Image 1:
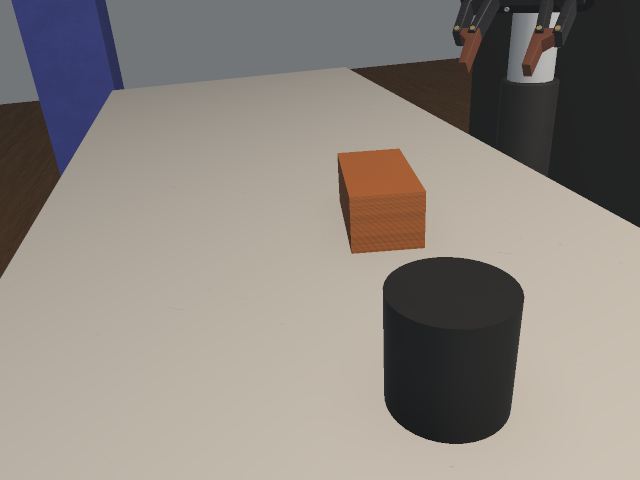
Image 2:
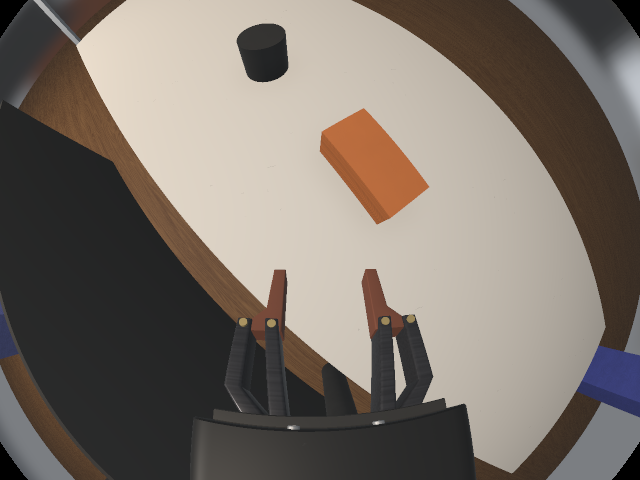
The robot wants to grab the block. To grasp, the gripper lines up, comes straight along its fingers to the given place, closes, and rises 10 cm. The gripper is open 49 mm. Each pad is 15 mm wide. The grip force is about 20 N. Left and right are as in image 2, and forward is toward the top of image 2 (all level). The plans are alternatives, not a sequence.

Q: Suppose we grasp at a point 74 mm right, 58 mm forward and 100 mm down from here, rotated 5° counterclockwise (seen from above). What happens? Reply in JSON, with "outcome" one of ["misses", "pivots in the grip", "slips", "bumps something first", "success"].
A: {"outcome": "slips"}

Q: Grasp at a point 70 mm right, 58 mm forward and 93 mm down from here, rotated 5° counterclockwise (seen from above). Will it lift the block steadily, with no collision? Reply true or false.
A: false

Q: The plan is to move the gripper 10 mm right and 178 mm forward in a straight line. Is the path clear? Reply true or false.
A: true
